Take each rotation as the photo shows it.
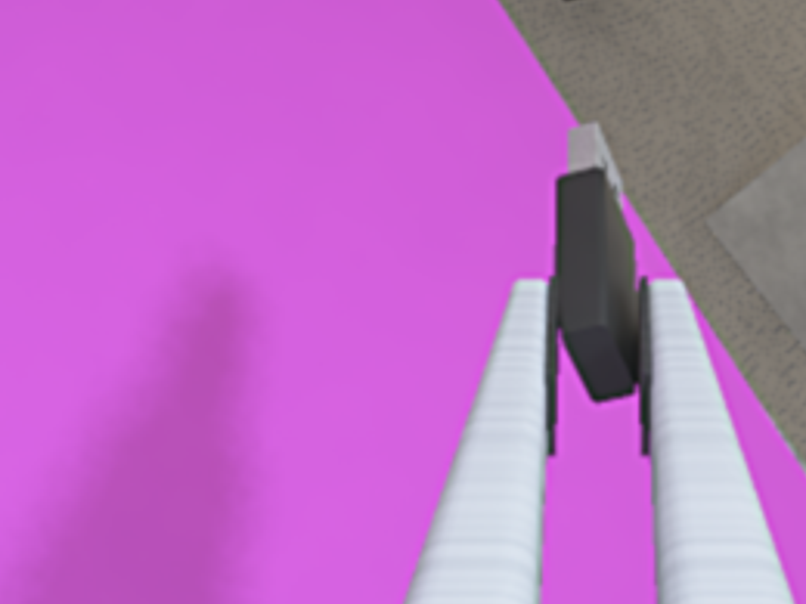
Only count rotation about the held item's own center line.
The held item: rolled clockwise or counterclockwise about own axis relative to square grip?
Counterclockwise
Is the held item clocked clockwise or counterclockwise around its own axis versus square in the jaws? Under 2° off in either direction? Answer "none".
Counterclockwise
